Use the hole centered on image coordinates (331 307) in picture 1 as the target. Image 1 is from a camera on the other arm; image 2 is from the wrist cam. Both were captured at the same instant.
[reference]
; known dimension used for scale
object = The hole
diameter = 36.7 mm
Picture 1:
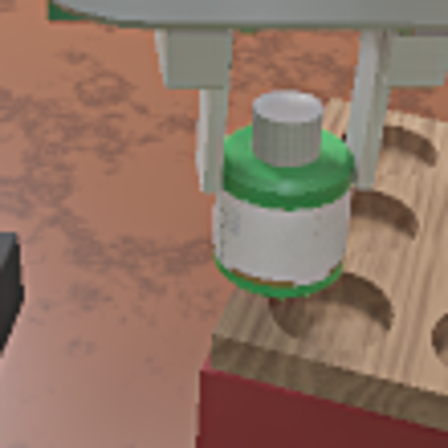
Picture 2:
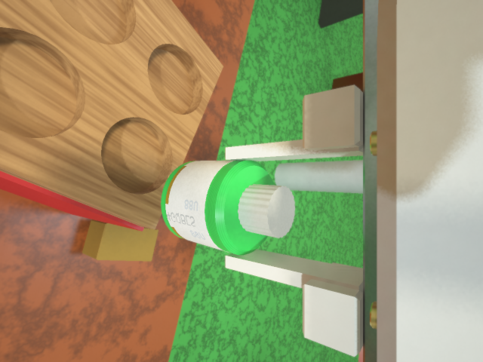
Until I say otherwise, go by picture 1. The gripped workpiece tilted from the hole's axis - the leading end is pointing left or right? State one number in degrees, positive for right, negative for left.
+2
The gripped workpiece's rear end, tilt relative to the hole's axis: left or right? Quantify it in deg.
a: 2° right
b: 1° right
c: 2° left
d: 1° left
c
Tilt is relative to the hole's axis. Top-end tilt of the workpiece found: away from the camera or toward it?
The top end is tilted 2° away from the camera.
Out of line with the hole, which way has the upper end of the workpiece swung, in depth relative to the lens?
Away from the lens
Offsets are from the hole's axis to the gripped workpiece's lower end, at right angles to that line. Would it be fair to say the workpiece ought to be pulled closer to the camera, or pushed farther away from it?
pushed
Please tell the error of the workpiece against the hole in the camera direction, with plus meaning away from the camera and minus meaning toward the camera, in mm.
-16 mm
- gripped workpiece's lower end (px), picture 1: (278, 262)
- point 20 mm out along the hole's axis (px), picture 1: (339, 252)
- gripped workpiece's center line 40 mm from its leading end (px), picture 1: (286, 130)
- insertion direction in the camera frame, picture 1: [-0.08, 0.85, 0.52]
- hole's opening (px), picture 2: (141, 156)
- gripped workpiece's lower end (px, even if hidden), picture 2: (192, 199)
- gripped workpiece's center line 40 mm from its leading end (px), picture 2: (265, 209)
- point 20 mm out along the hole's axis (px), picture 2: (166, 153)
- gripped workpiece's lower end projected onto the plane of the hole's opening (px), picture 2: (158, 196)
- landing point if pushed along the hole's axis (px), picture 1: (270, 335)
